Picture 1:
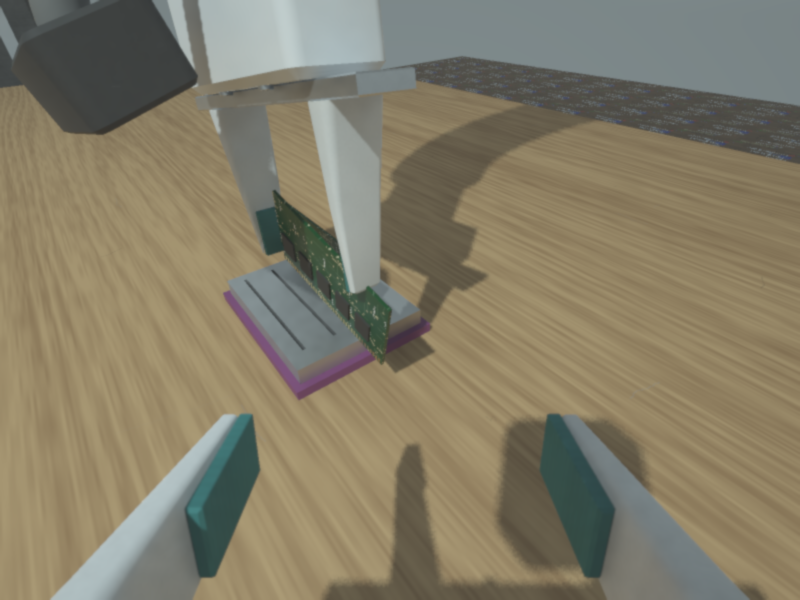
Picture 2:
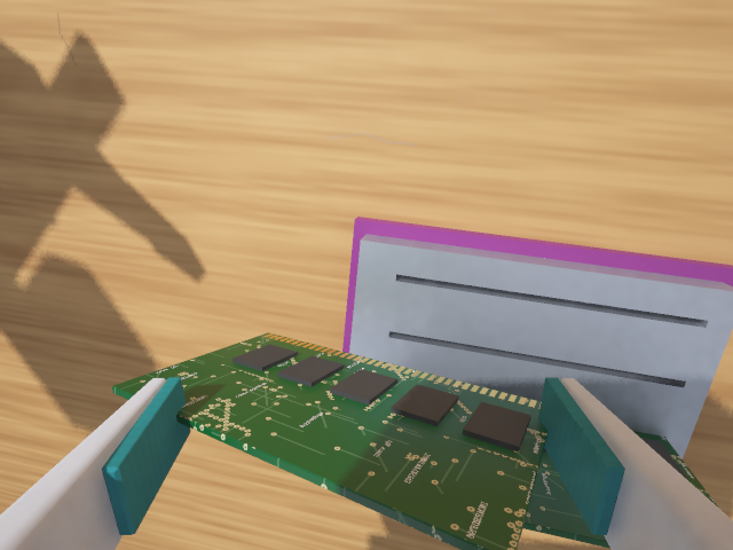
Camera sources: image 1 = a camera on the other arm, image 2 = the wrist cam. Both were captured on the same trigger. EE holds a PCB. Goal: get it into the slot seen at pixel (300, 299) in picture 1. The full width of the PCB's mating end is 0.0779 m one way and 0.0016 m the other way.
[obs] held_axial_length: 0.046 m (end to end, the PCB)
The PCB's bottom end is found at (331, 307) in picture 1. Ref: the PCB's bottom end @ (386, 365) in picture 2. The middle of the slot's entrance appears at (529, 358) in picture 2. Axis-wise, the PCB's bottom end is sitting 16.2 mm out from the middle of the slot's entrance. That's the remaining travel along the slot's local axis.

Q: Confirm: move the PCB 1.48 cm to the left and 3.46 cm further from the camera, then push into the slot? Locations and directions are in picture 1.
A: Not yet. Tilt the PCB's tail end 21° further from the camera, pivoting on its leading end. Turn it 5° clockwise, as seen from its tail end. Then make that move, and guide it straight in.
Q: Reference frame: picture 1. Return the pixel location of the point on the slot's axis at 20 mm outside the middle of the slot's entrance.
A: (294, 269)
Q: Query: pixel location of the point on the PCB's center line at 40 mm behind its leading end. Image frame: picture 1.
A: (327, 255)
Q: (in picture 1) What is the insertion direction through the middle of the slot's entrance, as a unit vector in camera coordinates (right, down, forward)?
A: [0.03, 0.80, 0.60]
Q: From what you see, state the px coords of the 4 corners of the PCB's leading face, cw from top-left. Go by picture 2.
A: (273, 333), (545, 402), (544, 409), (273, 338)
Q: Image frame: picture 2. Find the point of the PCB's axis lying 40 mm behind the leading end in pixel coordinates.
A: (281, 436)
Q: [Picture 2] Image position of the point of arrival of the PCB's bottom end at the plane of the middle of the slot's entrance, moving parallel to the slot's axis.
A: (393, 338)
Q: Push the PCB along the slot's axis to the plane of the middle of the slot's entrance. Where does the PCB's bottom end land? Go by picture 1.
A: (335, 332)
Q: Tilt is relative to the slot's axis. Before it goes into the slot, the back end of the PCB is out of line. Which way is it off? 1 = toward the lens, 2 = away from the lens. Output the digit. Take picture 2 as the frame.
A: 1
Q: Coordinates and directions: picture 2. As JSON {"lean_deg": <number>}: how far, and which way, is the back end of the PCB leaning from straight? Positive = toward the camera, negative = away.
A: {"lean_deg": 11}
